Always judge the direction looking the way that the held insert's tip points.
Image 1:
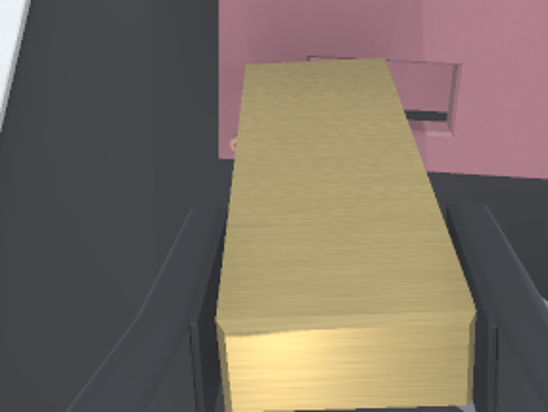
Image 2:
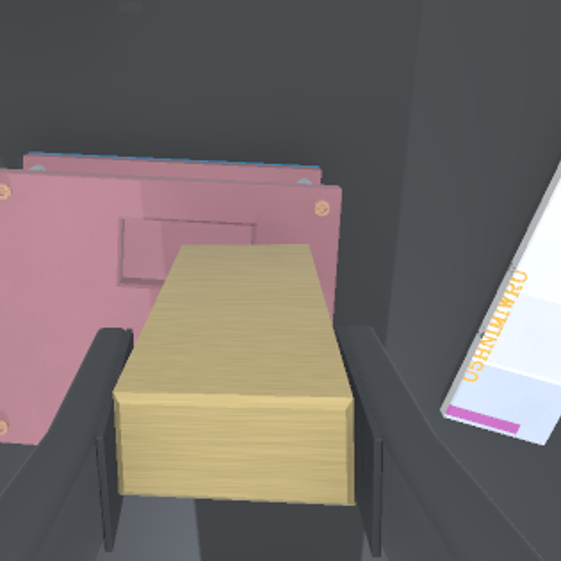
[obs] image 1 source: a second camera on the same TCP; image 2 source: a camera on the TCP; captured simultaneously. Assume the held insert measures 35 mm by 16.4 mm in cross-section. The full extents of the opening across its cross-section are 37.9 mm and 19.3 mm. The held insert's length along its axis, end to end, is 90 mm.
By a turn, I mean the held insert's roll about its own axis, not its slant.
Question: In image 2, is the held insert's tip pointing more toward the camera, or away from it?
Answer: Away
